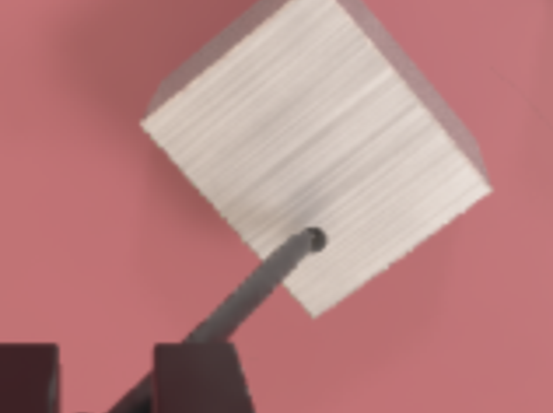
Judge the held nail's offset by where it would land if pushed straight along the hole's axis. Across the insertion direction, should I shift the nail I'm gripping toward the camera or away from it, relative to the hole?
I should shift it away from the camera.
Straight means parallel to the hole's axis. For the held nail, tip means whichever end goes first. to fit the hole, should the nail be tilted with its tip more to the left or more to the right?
left
